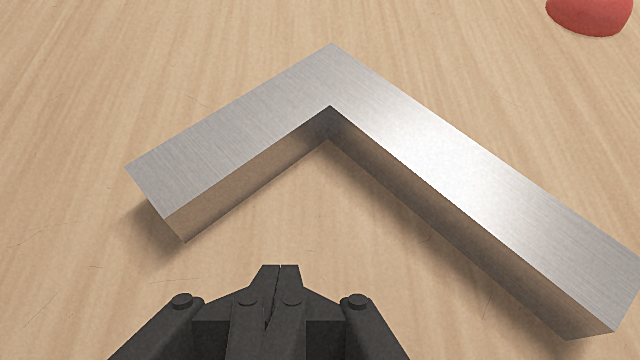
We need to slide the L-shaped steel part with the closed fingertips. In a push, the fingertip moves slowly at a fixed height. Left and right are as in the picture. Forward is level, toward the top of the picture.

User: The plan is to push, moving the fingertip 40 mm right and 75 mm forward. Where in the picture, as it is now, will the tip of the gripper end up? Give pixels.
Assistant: (388, 106)

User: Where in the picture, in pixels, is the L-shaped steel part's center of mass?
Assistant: (363, 161)

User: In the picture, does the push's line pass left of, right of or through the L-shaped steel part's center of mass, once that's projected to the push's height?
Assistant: Through it

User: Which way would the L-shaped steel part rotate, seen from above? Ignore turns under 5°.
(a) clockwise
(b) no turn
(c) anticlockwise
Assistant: b
